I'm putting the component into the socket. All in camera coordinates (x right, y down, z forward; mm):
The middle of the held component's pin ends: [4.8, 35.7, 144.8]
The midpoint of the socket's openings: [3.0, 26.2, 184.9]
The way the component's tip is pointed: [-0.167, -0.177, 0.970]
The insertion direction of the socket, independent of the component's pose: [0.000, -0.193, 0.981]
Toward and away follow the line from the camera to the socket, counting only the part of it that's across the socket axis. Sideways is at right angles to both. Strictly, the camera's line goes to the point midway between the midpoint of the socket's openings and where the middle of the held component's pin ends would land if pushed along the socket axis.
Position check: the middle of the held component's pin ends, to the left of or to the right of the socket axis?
right
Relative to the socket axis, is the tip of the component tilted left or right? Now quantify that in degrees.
10° left
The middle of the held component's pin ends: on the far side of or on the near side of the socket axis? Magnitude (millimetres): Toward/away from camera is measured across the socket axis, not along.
1.7 mm to the far side
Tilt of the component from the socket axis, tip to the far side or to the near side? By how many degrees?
0°
